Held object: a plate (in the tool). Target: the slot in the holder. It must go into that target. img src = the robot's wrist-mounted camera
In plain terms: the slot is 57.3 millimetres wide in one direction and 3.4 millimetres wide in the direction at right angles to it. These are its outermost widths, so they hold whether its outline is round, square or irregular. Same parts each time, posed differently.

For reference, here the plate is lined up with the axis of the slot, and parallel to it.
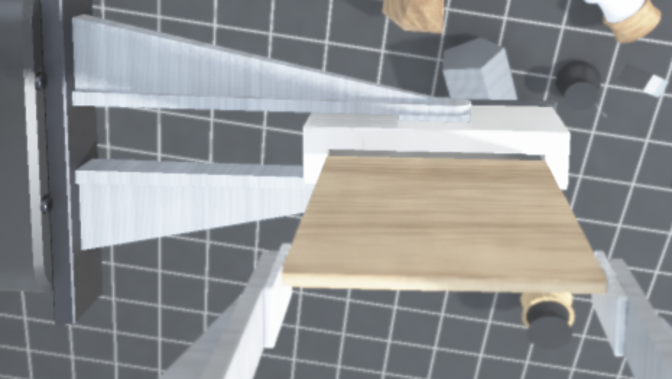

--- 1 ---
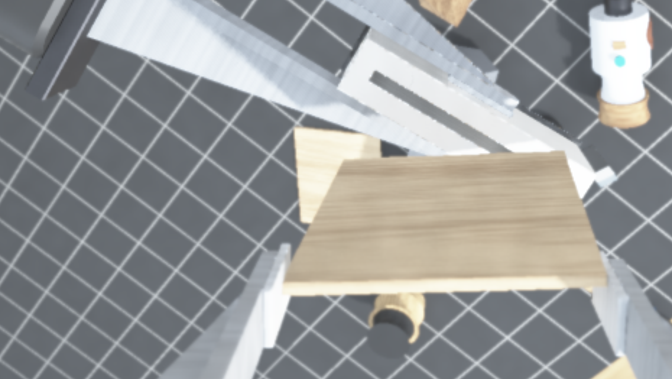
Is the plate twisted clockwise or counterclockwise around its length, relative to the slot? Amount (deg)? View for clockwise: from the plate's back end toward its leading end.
Counterclockwise, 35°

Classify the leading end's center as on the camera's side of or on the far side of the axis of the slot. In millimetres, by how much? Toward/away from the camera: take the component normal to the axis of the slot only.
Far side, 5.7 mm

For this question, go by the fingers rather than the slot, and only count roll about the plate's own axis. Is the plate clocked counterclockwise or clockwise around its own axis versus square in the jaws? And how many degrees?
Counterclockwise, 5°
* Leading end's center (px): (452, 159)

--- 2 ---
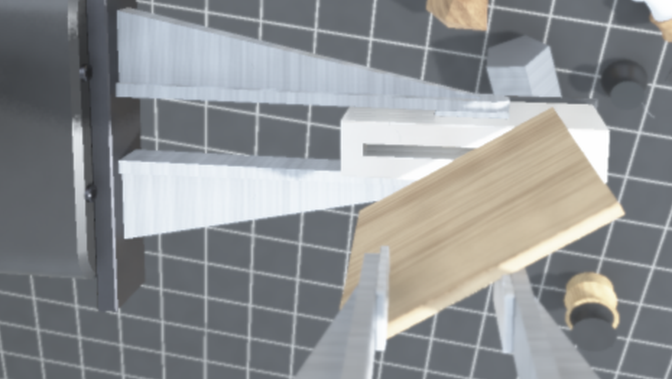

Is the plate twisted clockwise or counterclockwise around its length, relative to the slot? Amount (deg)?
Counterclockwise, 31°

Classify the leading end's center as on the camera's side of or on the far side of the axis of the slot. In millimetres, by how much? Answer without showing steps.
Far side, 1.5 mm

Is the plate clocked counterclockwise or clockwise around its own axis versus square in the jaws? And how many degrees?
Counterclockwise, 31°
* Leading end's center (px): (457, 163)

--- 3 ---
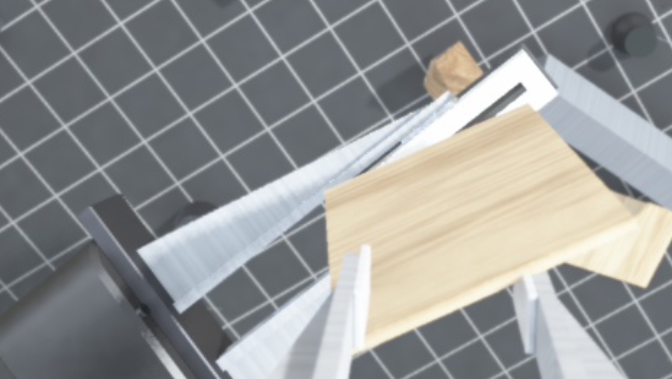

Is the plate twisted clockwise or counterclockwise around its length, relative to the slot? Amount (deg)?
Clockwise, 16°

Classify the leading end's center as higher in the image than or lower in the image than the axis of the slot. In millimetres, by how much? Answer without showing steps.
Higher, 3.2 mm

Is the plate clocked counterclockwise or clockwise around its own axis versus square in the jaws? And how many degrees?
Counterclockwise, 23°
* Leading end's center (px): (428, 150)

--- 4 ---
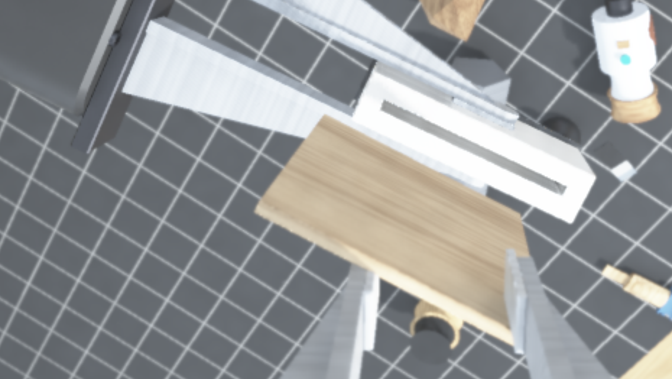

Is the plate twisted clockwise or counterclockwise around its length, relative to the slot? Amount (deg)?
Clockwise, 2°

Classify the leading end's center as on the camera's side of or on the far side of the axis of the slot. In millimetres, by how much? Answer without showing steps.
Camera's side, 1.8 mm

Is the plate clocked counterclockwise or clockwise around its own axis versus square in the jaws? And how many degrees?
Clockwise, 26°
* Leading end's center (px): (420, 167)

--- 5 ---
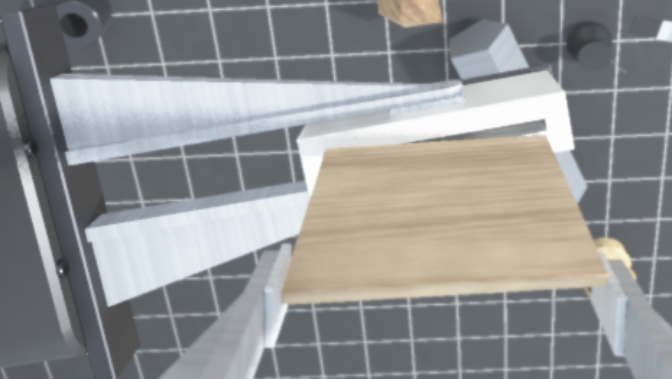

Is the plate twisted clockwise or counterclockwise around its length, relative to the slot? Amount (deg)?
Clockwise, 7°

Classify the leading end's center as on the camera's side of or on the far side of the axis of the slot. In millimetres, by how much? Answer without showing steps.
Far side, 0.2 mm

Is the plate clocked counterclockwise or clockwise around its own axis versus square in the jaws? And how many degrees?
Counterclockwise, 5°
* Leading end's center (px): (435, 146)

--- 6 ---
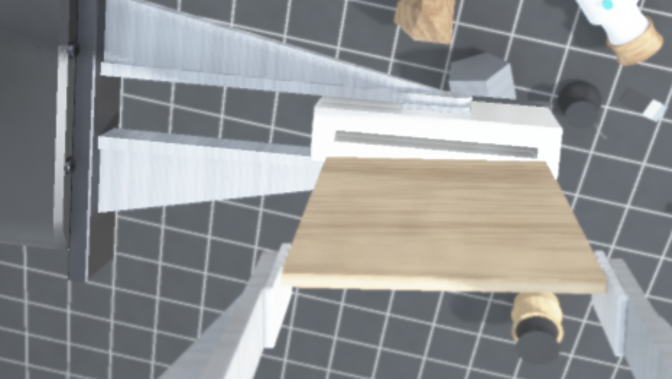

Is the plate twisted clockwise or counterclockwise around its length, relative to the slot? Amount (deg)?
Counterclockwise, 3°

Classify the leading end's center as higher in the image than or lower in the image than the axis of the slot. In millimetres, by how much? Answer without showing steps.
0.0 mm

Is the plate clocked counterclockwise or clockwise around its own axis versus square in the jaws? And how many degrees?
0°
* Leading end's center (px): (436, 162)

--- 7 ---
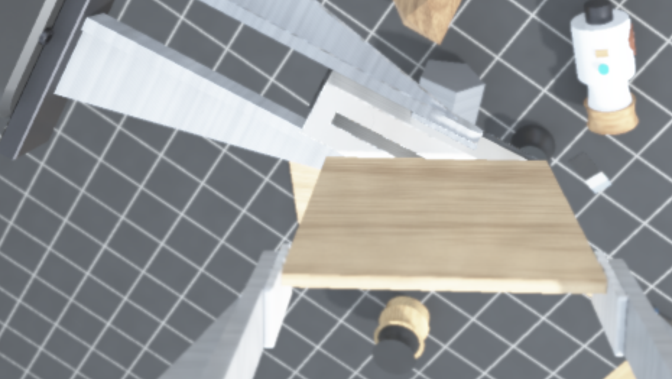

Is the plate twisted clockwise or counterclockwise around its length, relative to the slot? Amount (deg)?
Counterclockwise, 27°

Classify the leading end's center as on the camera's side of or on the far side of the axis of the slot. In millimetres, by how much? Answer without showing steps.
Camera's side, 2.3 mm

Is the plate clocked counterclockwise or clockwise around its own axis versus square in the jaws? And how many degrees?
0°
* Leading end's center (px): (436, 162)
